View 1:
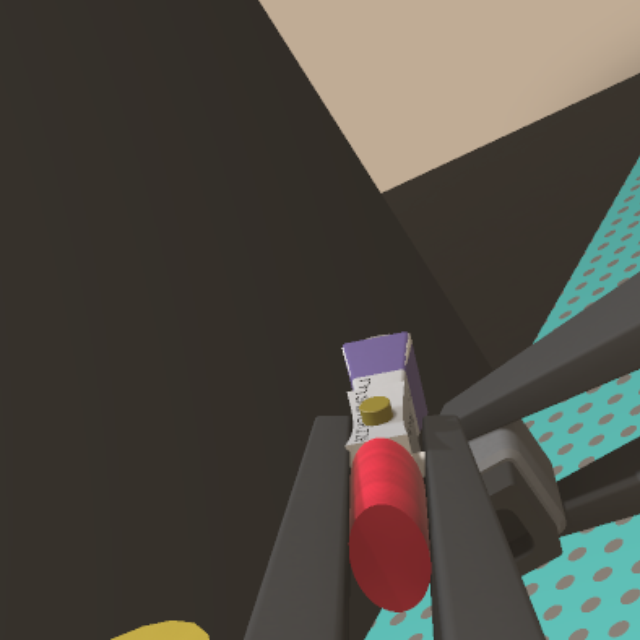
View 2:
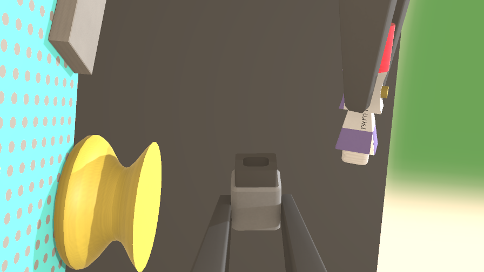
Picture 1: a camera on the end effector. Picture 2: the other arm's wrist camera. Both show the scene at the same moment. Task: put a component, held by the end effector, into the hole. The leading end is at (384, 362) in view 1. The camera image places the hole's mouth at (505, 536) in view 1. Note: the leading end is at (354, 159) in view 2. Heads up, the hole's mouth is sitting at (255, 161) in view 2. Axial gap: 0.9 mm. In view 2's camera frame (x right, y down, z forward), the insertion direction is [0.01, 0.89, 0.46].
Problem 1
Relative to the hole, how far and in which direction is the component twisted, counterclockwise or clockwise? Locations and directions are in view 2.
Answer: It's twisted 21° clockwise.
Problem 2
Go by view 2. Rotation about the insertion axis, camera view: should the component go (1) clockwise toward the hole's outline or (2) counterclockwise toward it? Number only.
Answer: 2
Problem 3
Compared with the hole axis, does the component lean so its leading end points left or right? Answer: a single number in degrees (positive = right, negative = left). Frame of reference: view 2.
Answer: 0
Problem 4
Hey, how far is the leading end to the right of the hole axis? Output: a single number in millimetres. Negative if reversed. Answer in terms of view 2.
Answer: 32
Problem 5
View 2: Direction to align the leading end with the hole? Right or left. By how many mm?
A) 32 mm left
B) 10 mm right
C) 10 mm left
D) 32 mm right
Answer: A
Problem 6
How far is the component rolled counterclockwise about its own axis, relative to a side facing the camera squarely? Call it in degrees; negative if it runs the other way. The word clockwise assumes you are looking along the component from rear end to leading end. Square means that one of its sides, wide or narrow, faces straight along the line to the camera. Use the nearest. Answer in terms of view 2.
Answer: -6
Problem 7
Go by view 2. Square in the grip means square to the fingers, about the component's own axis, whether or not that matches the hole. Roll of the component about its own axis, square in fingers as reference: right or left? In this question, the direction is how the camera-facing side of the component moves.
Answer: right
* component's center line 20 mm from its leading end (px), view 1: (386, 437)
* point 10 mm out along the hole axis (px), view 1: (513, 579)
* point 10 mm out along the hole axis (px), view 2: (255, 134)
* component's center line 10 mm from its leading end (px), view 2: (358, 132)
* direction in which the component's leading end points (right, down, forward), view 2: [0.01, 0.89, 0.46]
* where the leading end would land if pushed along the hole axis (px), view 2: (354, 162)
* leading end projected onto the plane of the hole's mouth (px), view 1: (384, 359)
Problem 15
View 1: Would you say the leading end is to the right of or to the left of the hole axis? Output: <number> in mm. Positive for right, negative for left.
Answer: -14
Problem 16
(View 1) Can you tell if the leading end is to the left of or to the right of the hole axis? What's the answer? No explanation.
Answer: left
